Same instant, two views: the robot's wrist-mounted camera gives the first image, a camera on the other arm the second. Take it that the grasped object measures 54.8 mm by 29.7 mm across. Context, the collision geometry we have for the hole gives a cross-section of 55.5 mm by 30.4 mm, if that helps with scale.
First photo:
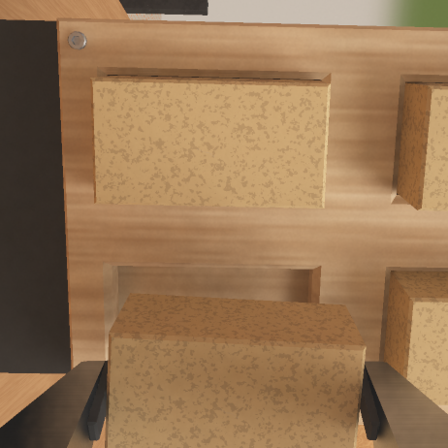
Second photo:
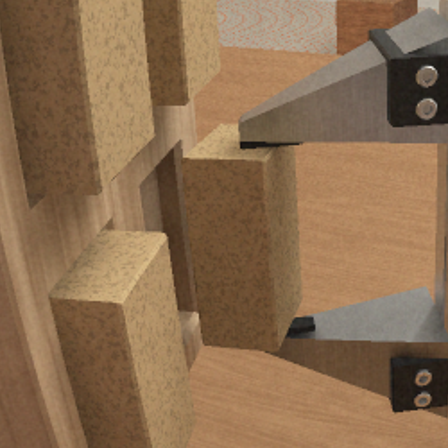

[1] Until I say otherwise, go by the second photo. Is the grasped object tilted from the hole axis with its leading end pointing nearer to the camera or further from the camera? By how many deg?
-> further, 3°

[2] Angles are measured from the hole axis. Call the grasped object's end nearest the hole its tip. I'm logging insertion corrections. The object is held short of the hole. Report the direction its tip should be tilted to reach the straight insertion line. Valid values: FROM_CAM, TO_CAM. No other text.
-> TO_CAM

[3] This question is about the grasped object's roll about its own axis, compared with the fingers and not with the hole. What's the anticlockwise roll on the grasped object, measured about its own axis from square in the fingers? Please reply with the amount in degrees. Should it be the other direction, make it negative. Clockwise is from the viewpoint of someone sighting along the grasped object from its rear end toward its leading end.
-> -3

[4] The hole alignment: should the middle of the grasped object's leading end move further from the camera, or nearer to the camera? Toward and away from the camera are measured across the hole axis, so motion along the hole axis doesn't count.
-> further

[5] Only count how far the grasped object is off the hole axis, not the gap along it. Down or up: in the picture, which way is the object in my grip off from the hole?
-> up

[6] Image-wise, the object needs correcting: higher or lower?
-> Lower

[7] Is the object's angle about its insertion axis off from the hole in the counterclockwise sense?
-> No.

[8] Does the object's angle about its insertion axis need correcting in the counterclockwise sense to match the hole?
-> Yes.
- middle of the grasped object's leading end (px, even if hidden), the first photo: (234, 352)
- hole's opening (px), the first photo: (211, 321)
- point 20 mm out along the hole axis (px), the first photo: (206, 364)
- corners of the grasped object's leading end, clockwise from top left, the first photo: (133, 294), (341, 306), (332, 408), (129, 398)
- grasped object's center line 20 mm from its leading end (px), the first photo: (234, 399)
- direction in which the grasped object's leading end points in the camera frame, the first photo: [-0.02, -0.12, 0.99]
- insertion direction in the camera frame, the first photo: [-0.01, -0.18, 0.98]
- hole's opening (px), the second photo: (173, 258)
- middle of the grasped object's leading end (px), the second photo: (208, 233)
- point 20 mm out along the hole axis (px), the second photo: (241, 261)
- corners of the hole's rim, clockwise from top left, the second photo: (179, 146), (199, 312), (170, 369), (142, 189)
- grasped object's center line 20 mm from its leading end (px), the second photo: (277, 237)
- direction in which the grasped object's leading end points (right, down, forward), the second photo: [-0.99, -0.05, 0.12]
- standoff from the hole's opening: 10.3 mm
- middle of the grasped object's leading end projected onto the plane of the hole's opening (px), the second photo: (174, 232)
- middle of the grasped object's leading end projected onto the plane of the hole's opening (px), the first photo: (235, 331)
